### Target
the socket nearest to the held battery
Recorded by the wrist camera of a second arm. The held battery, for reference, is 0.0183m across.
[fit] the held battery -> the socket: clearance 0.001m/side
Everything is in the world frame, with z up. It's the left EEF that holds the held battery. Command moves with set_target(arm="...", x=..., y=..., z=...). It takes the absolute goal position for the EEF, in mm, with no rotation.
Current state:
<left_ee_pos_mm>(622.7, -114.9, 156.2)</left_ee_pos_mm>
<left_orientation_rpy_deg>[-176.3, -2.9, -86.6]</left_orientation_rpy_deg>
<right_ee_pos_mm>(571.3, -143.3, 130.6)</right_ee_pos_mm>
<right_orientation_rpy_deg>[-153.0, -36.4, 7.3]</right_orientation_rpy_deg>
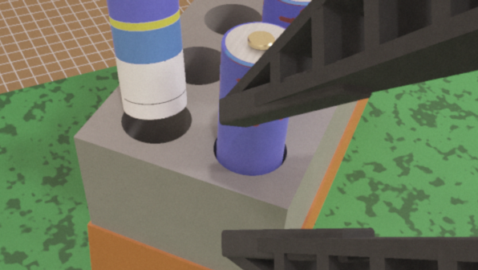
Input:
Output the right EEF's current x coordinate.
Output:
571.3
